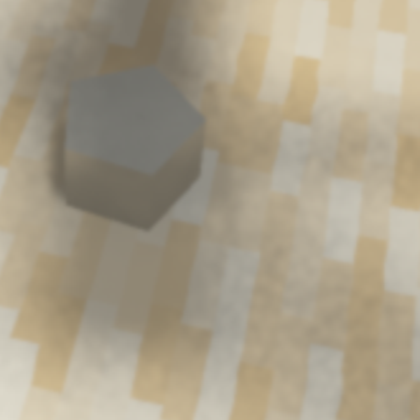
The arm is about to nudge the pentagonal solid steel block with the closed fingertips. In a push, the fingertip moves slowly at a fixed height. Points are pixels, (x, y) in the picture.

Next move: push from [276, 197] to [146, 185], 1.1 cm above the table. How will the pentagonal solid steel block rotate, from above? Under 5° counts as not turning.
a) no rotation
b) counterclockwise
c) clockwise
c
